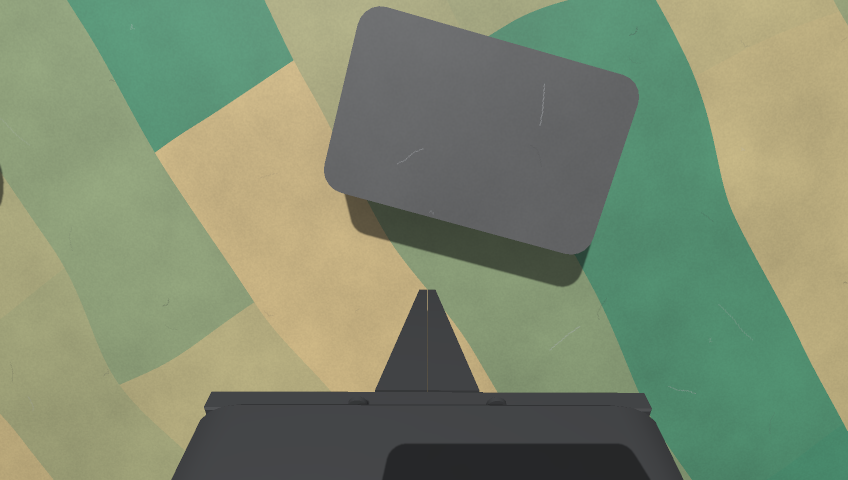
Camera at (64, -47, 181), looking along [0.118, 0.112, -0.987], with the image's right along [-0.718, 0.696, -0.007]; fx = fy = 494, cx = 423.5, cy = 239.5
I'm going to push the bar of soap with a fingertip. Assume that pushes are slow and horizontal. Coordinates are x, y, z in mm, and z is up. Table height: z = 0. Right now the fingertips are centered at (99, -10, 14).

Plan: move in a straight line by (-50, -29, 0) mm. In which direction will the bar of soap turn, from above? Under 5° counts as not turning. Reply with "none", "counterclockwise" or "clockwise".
none

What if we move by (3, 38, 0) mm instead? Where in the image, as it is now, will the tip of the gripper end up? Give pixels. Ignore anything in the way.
(495, 385)

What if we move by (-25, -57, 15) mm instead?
(355, 133)
